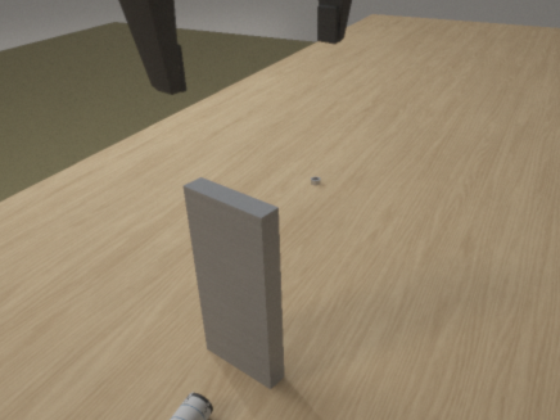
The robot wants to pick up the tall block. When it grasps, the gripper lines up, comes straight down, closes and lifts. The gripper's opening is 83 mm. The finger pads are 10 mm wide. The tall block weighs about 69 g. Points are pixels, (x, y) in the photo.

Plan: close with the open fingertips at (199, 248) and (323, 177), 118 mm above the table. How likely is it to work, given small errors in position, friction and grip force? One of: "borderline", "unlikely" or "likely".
unlikely
